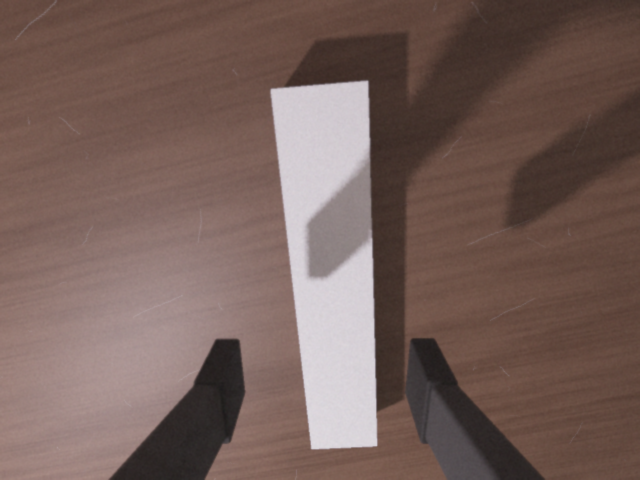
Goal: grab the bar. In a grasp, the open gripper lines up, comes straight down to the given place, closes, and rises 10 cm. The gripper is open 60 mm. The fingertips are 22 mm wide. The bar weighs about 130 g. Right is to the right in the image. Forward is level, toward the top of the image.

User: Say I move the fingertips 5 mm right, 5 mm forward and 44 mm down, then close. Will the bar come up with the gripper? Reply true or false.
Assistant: true
